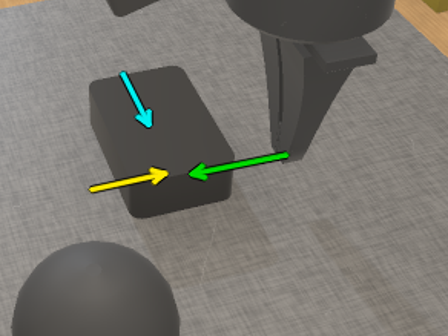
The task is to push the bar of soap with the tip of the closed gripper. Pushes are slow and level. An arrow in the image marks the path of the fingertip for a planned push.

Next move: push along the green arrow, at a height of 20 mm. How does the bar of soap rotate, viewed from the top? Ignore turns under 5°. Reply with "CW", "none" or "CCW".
CW
